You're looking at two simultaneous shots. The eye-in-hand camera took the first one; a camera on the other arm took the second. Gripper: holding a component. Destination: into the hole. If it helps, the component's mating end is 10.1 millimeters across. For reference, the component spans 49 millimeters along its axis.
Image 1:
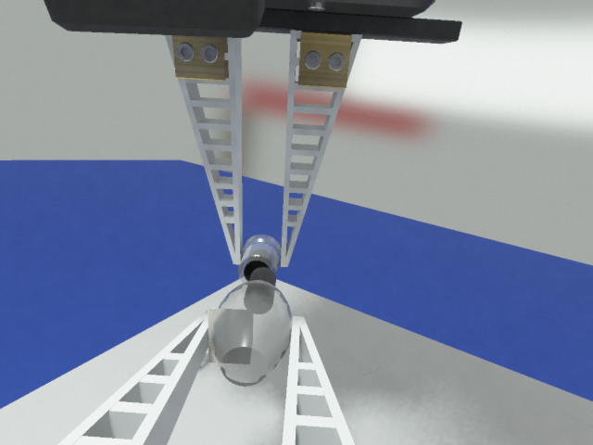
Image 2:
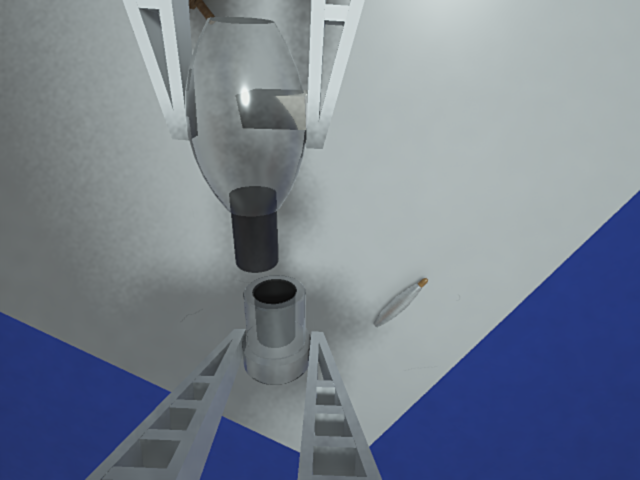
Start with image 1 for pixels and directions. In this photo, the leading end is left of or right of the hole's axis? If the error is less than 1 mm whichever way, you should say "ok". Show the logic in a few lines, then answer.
Leading end at [263, 278], hole at [256, 272]
Gap along the axis ≈ 9.4 mm
Pushed straight in, it lands at [265, 268]
Its miss has a component of 7.3 px right
Scale that way ≈ 2.4 px/mm
Offset = 7.3 / 2.4 = 3.0 mm
Answer: Right

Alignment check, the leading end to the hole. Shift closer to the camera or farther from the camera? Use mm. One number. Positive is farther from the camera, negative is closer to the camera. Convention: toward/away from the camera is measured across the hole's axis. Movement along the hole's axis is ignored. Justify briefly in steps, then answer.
Image 1: leading end at [263, 278], hole at [256, 272]
Image 2: leading end at [257, 262], hole at [274, 290]
Let g be the gap along the axis, d the offset away from image 1's camera, and s the offset to the right in image 1
s ≈ 3.0 mm
In image 1 it looks 1.6 mm out along the axis: 0.43 g + 0.9 d - 0.02 s = 1.6
In image 2 it looks 7.0 mm out along the axis: 0.82 g + 0.53 d + 0.2 s = 7.0
Solving: g = 9.6 mm, d = -2.7 mm
Answer: 2.7

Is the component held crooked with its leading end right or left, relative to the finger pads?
Left
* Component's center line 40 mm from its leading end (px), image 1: [249, 343]
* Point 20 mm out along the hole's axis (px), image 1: [250, 296]
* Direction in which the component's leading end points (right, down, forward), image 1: [0.00, -0.28, 0.96]
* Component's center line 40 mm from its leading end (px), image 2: [245, 77]
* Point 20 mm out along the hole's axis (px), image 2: [271, 218]
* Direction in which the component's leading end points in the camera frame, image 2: [-0.02, 0.90, 0.44]
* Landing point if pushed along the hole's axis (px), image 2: [259, 295]

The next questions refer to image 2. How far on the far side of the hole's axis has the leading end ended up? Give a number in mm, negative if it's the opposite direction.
-1.3

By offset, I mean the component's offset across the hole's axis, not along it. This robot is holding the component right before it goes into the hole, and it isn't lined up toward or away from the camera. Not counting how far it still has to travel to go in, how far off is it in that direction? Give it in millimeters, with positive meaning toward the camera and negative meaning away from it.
+1.3 mm
